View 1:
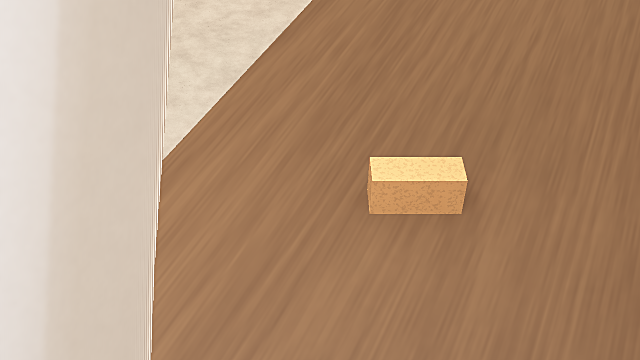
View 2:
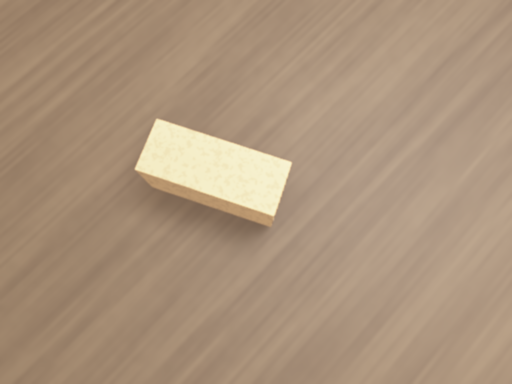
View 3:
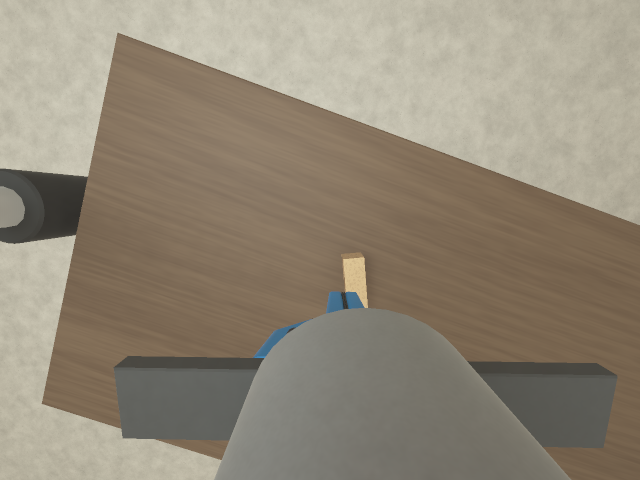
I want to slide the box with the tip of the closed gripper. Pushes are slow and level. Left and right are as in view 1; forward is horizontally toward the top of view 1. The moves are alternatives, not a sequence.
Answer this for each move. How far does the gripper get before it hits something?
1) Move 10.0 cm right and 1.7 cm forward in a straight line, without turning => All the way
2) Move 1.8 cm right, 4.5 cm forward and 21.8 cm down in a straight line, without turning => About 17.4 cm
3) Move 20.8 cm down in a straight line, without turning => About 19.9 cm
